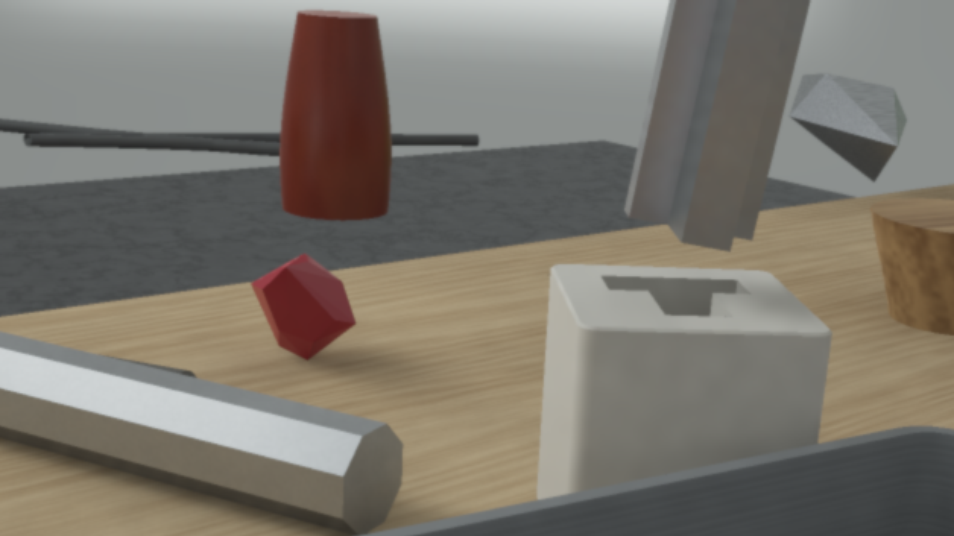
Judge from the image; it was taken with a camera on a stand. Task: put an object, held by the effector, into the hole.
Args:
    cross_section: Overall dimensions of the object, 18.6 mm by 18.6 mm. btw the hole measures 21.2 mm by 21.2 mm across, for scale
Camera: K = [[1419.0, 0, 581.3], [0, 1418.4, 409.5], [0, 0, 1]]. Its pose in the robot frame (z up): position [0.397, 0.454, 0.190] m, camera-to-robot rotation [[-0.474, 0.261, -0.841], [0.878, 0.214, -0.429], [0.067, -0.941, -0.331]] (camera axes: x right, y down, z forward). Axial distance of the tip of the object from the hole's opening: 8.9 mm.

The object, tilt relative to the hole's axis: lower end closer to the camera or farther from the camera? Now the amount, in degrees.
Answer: closer, 3 degrees
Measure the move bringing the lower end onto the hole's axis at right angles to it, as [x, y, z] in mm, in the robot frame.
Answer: [1.6, -0.1, 0.0]
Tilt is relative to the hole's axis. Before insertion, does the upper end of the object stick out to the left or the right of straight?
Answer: right
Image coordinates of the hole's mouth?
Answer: (683, 296)
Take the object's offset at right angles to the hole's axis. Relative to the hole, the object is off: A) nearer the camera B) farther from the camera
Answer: B
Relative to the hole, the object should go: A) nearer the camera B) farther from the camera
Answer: A
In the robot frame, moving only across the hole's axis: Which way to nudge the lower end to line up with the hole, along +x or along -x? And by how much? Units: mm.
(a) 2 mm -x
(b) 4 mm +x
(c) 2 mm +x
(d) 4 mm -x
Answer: c
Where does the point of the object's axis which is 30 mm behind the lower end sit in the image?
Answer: (743, 21)
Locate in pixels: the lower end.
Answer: (694, 233)
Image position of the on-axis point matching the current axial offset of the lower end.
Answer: (689, 235)
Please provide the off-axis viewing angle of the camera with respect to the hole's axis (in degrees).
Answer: 76 degrees
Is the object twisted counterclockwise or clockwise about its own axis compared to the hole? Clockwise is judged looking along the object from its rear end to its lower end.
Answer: clockwise
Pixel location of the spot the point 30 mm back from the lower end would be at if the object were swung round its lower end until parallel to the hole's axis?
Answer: (715, 18)
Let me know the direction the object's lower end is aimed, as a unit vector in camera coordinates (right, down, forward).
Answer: [-0.20, 0.93, 0.29]
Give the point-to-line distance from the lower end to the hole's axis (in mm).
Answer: 2 mm
